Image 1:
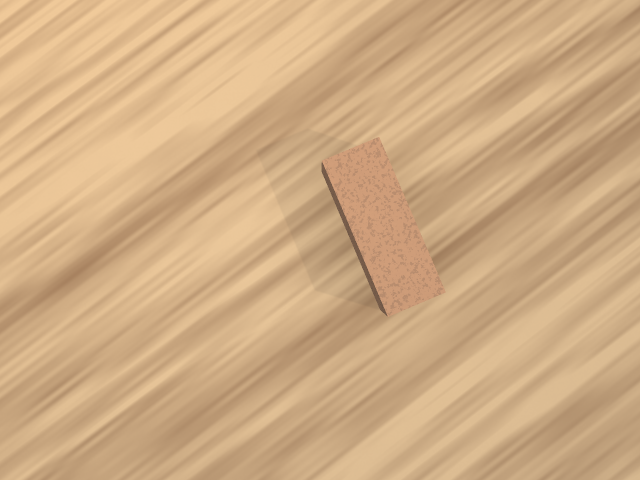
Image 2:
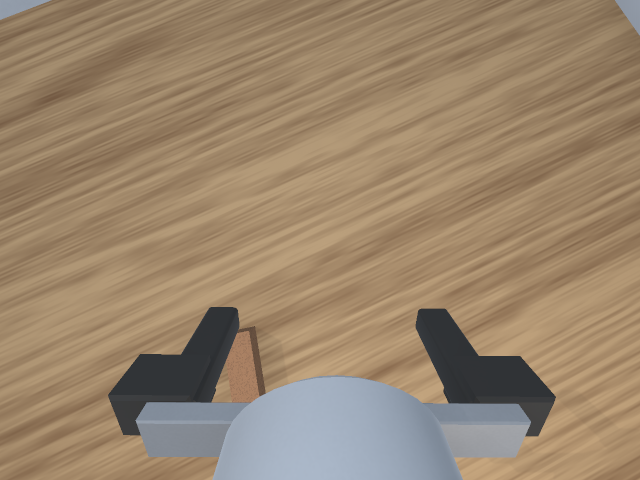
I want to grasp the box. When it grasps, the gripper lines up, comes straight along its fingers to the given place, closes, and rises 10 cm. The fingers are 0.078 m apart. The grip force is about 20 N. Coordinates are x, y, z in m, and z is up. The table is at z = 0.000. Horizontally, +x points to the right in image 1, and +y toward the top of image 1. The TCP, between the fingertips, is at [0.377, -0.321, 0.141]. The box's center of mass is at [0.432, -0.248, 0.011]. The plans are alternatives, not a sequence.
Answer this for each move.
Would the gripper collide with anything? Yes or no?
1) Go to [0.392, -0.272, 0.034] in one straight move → No
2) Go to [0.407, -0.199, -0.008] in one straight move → Yes
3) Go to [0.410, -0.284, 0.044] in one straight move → No
